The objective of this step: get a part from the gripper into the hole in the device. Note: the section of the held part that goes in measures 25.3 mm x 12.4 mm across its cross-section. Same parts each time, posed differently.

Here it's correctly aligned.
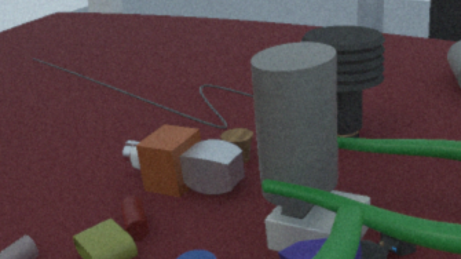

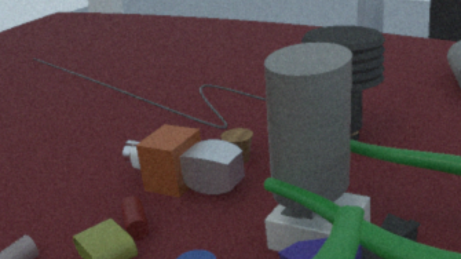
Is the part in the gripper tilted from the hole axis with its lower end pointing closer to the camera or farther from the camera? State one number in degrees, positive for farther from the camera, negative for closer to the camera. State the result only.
2
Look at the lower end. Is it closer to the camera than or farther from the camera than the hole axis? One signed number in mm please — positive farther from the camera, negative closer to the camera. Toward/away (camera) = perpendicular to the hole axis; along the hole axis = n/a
-3
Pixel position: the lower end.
[312, 205]
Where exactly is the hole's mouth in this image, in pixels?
[301, 204]
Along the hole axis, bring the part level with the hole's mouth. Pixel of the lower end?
[312, 206]
